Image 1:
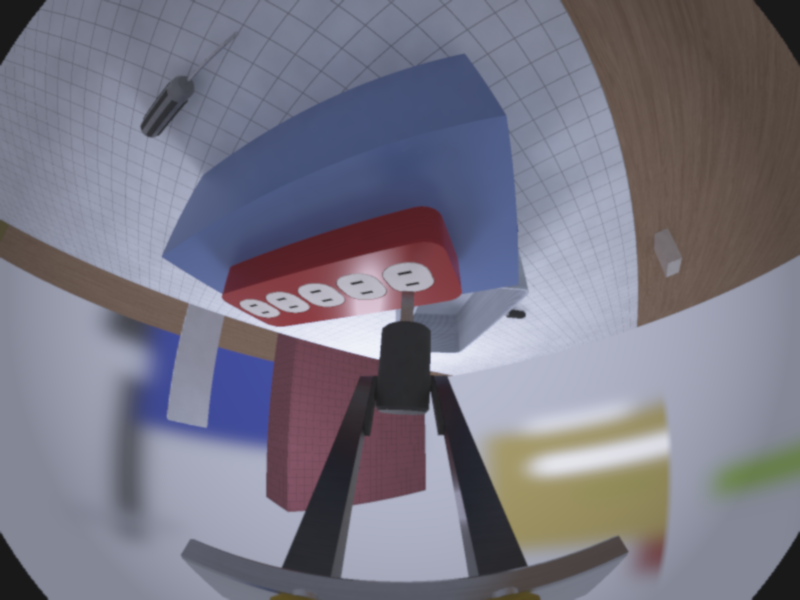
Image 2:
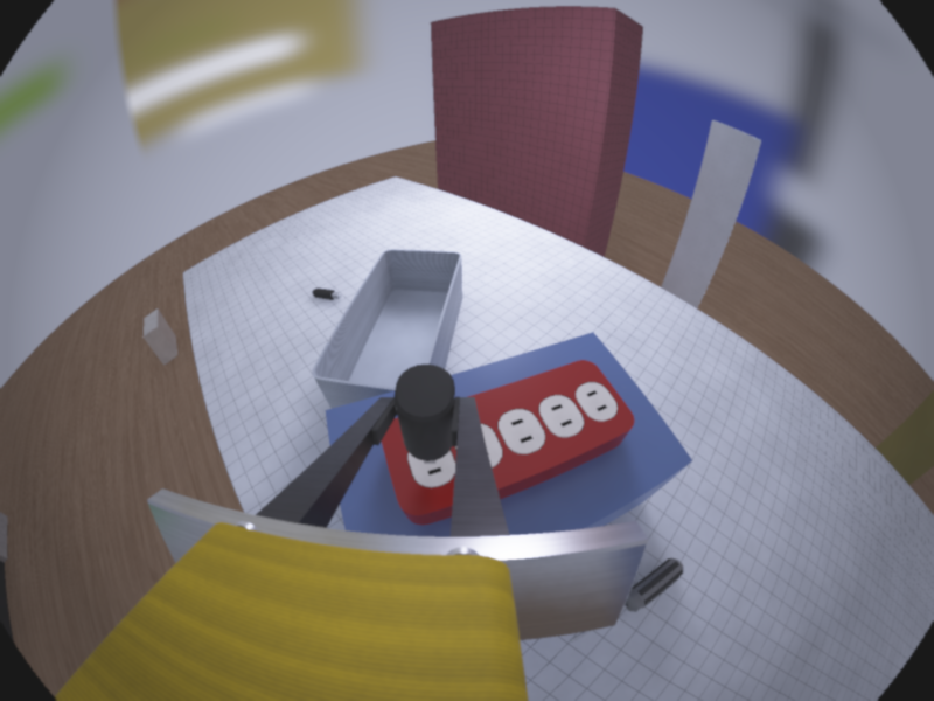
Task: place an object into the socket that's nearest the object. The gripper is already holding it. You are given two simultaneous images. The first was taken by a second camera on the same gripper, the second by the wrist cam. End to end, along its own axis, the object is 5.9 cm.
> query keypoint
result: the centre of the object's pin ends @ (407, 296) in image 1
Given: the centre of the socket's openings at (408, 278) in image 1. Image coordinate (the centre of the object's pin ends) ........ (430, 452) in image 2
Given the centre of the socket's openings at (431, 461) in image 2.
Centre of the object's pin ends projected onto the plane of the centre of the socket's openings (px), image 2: (432, 460)
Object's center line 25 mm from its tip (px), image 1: (405, 342)
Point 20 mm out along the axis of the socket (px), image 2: (427, 445)

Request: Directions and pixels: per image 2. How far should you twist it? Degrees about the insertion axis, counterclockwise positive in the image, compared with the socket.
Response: +20
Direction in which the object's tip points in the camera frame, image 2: [-0.05, 0.68, 0.74]
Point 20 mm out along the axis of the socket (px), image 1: (409, 312)
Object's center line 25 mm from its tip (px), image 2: (428, 430)
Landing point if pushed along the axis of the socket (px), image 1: (407, 279)

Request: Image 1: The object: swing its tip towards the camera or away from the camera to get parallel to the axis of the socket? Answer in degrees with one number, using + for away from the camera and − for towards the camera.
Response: -1
